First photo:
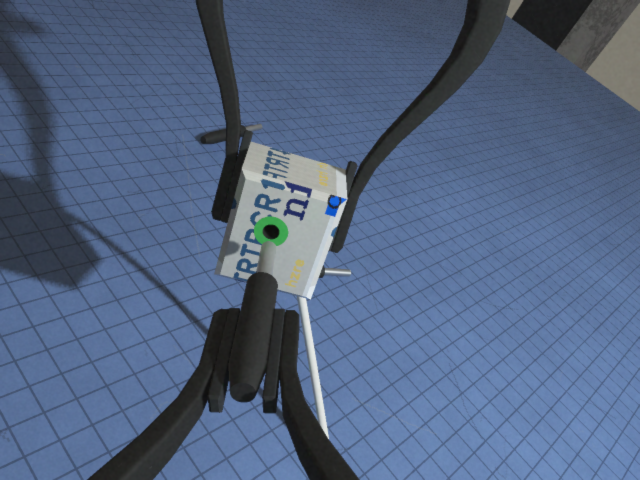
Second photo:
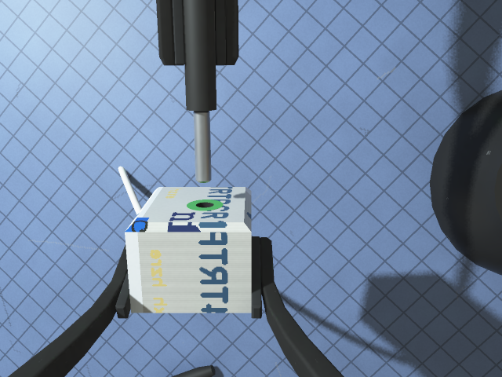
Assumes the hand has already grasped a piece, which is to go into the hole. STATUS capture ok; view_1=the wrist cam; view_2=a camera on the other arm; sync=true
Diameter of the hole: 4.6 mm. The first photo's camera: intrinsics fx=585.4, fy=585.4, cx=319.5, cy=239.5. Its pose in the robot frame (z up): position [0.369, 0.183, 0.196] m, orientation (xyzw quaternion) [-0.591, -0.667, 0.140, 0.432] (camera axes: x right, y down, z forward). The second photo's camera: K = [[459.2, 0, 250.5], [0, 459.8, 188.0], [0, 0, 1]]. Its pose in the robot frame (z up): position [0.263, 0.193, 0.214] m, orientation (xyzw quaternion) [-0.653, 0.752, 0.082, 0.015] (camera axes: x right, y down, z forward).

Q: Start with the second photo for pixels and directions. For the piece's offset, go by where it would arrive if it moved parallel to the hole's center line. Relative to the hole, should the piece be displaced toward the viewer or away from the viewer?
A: Toward the viewer
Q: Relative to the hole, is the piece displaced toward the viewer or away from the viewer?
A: Away from the viewer
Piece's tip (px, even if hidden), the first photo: [269, 246]
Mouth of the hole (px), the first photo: [271, 231]
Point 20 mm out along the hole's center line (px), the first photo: [263, 271]
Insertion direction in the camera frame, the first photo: [0.01, -0.49, 0.87]
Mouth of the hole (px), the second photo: [204, 205]
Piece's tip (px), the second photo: [203, 181]
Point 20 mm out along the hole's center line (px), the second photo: [202, 125]
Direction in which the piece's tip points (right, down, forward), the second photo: [0.00, 0.96, 0.27]
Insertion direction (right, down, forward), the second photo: [0.00, 0.96, 0.27]
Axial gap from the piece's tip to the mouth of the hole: 6 mm
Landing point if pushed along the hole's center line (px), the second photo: [204, 203]
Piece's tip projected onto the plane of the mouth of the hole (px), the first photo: [270, 235]
